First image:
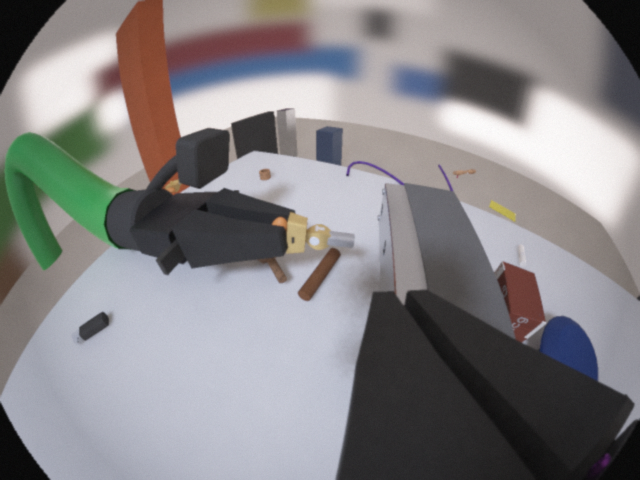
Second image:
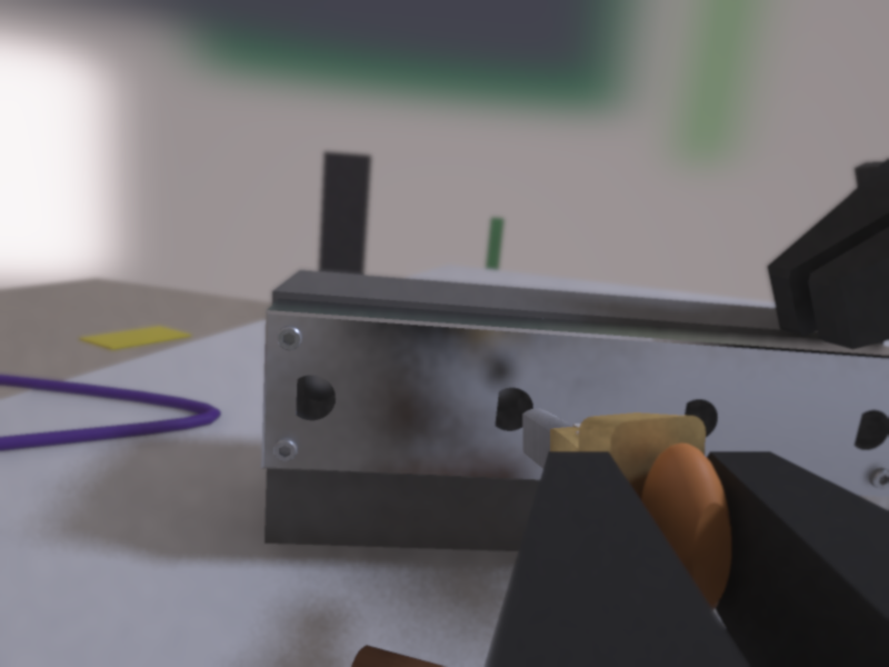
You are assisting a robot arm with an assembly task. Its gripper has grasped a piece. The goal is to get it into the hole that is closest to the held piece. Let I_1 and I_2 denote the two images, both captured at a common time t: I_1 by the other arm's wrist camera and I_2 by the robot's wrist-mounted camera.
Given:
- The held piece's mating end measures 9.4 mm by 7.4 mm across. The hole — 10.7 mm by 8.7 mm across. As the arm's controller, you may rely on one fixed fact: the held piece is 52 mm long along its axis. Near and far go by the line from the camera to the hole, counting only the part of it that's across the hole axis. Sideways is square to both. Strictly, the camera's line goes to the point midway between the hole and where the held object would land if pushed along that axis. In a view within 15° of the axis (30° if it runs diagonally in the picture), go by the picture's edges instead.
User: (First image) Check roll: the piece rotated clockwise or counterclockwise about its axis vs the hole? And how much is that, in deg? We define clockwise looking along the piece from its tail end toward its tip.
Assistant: Counterclockwise, 5°
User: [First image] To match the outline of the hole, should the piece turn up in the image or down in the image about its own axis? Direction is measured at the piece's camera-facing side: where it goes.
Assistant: Down
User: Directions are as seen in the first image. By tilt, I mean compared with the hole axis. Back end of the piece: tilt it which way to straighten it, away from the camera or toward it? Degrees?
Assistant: Away from the camera, 10°
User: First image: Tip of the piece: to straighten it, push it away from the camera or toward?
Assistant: Toward
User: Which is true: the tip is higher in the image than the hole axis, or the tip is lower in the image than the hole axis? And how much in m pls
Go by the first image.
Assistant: Higher, 0.0021 m
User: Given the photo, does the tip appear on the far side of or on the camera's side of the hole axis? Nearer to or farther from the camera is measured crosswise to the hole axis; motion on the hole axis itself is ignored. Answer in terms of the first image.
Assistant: Camera's side
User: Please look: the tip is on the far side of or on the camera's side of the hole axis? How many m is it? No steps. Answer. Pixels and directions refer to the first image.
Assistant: Camera's side, 0.0023 m
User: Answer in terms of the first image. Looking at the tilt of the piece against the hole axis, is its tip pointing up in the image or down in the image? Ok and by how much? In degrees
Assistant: 0°
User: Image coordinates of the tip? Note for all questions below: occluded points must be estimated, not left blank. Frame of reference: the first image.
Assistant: [353, 240]
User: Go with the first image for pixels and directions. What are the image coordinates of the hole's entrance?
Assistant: [384, 247]
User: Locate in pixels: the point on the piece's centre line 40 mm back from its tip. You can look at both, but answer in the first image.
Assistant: [291, 233]
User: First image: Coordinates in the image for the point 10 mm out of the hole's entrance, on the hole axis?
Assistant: [369, 246]
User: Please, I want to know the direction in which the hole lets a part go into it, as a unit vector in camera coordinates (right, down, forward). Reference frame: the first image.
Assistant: [0.99, 0.11, -0.12]
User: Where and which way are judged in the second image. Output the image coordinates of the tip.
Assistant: [535, 431]
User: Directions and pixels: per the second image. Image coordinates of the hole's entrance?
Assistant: [510, 409]
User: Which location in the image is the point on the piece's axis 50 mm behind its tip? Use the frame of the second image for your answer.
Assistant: [699, 545]
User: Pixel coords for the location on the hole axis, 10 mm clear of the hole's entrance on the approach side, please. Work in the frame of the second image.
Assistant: [520, 425]
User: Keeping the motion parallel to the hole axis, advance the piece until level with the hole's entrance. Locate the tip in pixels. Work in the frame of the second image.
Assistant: [513, 396]
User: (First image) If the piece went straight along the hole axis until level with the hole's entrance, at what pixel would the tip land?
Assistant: [385, 244]
